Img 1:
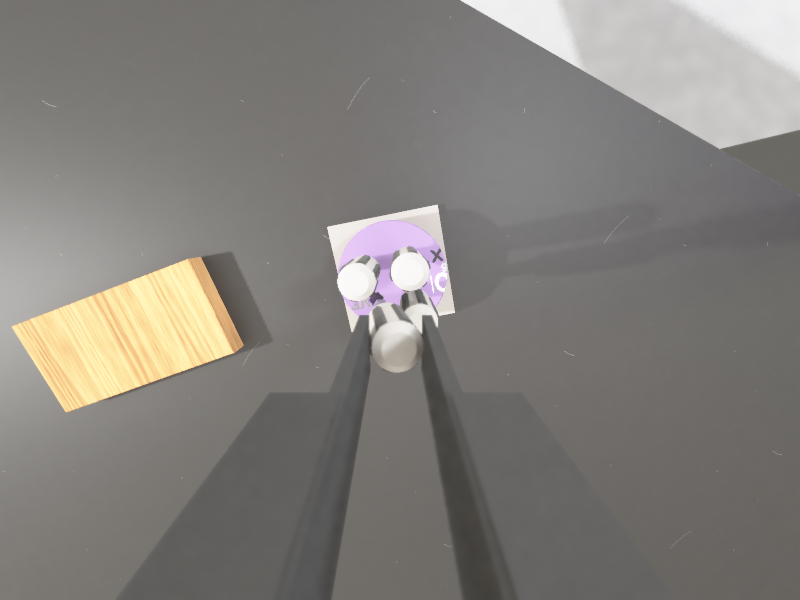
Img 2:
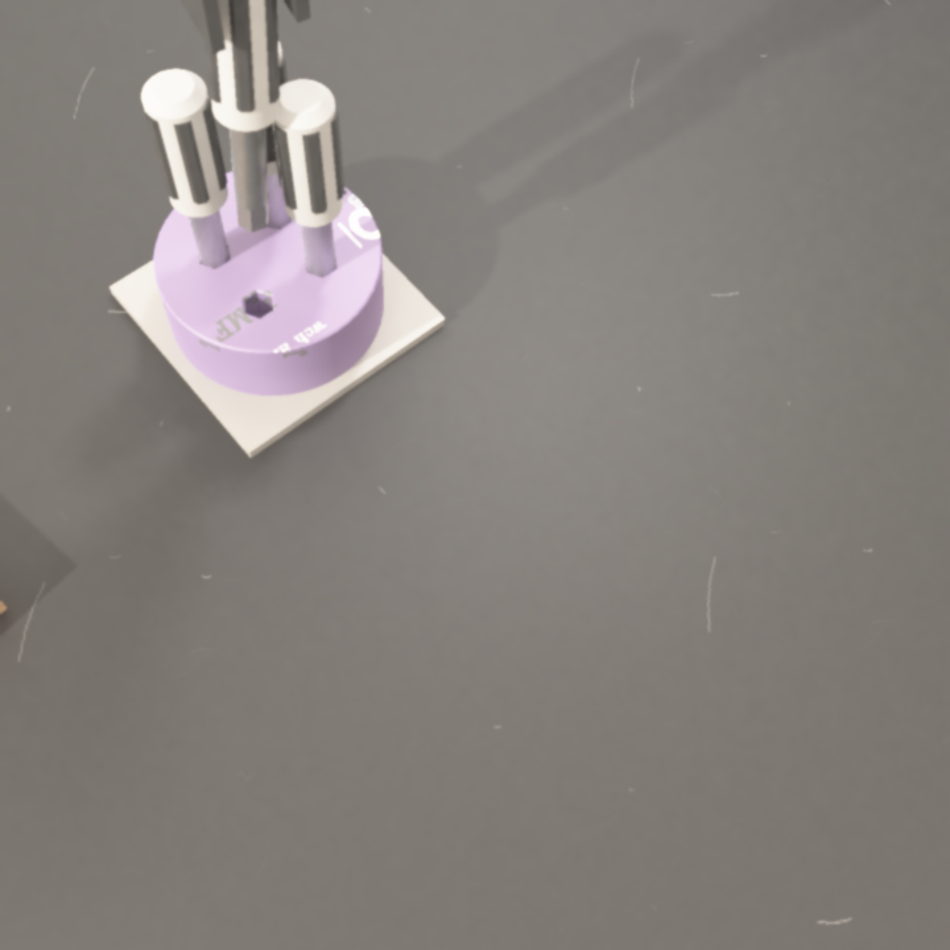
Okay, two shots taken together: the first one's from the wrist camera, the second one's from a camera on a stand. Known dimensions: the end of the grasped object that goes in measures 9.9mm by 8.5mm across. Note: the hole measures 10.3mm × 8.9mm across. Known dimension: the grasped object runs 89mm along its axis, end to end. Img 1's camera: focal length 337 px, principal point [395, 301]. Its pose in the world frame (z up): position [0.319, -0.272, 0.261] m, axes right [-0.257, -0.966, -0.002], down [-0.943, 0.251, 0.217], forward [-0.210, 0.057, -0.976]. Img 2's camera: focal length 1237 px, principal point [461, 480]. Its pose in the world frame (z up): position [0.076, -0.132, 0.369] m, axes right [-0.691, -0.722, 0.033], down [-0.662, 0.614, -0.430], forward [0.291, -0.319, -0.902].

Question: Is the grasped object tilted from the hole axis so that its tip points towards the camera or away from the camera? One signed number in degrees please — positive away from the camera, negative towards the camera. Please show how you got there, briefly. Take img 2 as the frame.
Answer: If it were straight, the grasped object would be seen about 38° from end-on
It's seen about 44° from end-on
Its rear end leans 44 - 38 = 6° away from the camera, so its tip points towards the camera
Answer: -6
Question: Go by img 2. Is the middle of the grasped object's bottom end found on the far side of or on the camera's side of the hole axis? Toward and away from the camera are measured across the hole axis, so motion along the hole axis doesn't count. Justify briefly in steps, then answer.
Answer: Img 2: tip at [253, 221], hole at [258, 304]
Img 1: tip at [380, 306], hole at [376, 299]
Let g be the gap along the axis, d the offset away from img 2's camera, and s the offset to the right in img 2
s ≈ 3.4 mm
In img 2 it looks 24.0 mm out along the axis: 0.56 g + 0.83 d - 0.01 s = 24.0
In img 1 it looks 3.5 mm out along the axis: 0.22 g - 0.98 d = 3.5
Solving: g = 36.2 mm, d = 4.5 mm
Answer: far side
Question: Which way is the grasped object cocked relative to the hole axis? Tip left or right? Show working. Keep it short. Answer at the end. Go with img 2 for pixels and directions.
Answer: Tip at [253, 221]
50 mm back along its center line: [244, 87]
If it were straight, that would be at [230, 103]
The difference has a component of 17.1 px right
At about 3.84 px/mm, that's 17.1 / 3.84 = 4.5 mm
Its rear end leans asin(4.5 / 50) = 5° that way, so its tip points left
Answer: left
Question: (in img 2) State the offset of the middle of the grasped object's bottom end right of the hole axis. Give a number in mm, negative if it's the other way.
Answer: 3.4
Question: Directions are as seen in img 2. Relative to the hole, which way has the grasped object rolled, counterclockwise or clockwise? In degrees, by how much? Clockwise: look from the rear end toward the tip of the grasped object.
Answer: clockwise, 11 deg
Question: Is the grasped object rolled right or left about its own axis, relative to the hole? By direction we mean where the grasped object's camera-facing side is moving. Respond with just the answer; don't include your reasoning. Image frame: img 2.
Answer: left
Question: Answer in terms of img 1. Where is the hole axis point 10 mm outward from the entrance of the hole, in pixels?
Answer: [375, 302]
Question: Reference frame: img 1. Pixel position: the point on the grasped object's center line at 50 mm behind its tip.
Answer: [388, 324]
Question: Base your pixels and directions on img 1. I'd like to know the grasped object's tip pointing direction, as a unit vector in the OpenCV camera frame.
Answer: [-0.11, -0.14, 0.98]
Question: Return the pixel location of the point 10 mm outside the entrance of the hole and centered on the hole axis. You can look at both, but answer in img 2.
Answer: [254, 286]
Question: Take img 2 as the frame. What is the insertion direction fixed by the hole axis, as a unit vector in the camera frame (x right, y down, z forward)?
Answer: [-0.03, 0.43, 0.90]
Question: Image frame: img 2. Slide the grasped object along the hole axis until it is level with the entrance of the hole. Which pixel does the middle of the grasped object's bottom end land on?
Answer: [266, 290]
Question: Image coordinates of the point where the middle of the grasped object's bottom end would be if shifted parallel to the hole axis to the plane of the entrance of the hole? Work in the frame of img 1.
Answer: [383, 294]
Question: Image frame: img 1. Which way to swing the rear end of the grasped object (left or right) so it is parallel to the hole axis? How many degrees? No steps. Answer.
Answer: left, 6 deg
